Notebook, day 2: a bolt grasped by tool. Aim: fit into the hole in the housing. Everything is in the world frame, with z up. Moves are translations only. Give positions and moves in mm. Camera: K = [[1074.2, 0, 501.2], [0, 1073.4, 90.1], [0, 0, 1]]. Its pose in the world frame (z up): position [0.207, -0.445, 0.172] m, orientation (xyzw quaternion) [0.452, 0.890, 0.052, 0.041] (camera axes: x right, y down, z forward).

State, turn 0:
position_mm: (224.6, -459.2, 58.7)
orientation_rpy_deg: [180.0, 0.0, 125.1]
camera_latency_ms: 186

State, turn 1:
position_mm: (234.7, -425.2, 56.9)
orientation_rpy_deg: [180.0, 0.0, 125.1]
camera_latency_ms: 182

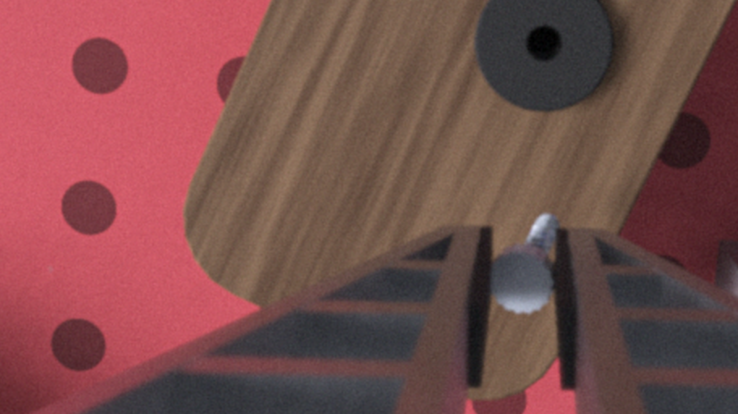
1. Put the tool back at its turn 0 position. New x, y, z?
(224.6, -459.2, 58.7)
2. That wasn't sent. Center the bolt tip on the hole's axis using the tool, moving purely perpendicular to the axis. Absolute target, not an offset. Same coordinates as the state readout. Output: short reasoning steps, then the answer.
Now at (234.7, -425.2, 56.9)
Move by (-17.4, -13.3, 0.0)
x: 234.7 - 17.4 = 217.3
y: -425.2 - 13.3 = -438.5
z: 56.9 + 0.0 = 56.9
So: (217.3, -438.5, 56.9)
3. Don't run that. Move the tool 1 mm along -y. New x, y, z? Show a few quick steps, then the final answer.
Now at (234.7, -425.2, 56.9)
Move by (0.0, -1.0, 0.0)
x: 234.7 + 0.0 = 234.7
y: -425.2 - 1.0 = -426.2
z: 56.9 + 0.0 = 56.9
So: (234.7, -426.2, 56.9)
